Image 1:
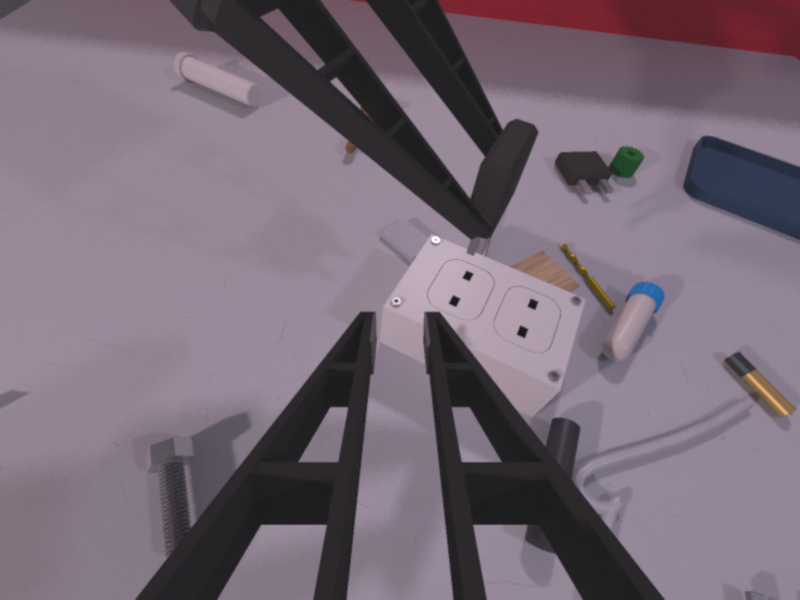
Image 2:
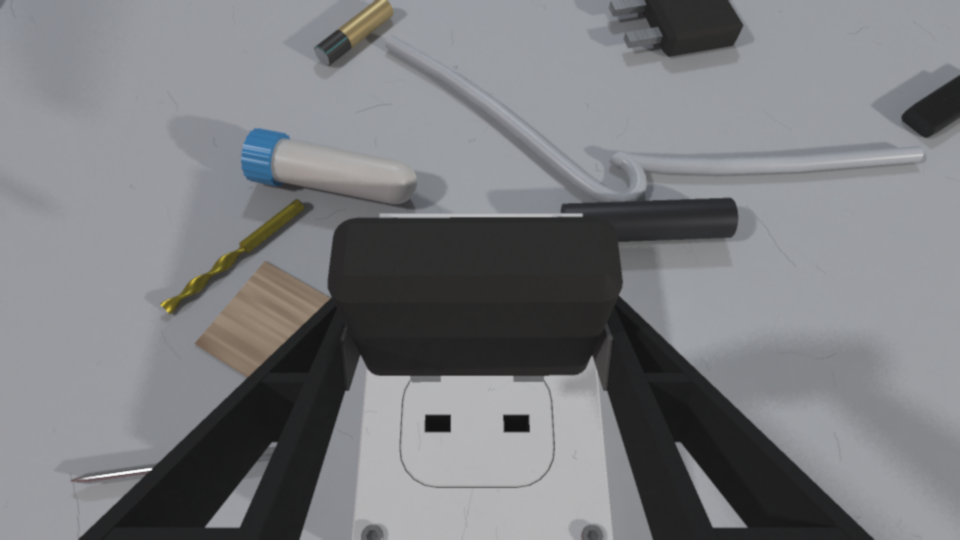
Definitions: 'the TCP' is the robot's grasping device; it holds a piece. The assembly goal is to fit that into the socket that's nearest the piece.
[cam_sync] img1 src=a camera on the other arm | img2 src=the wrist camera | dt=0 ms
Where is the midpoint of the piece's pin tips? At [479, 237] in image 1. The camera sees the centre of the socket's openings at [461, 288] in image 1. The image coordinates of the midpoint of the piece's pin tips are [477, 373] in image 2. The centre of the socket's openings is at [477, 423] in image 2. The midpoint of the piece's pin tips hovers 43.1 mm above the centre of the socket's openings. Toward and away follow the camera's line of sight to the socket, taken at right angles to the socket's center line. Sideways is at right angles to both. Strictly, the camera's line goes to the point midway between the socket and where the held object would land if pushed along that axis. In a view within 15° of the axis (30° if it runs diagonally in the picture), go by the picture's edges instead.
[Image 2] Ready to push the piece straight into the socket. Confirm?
Yes. It's lined up and straight, so guide it straight in.
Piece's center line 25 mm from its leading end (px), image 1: [492, 199]
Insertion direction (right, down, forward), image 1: [-0.09, 0.58, 0.81]
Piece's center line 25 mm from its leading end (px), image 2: [476, 329]
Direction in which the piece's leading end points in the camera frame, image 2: [0.01, 0.46, 0.89]
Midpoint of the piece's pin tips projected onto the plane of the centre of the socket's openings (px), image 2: [477, 423]
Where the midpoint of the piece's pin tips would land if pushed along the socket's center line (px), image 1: [461, 288]

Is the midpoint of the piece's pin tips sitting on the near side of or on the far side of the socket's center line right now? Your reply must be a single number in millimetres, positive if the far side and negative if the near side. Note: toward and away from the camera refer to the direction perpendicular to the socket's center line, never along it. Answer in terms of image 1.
0
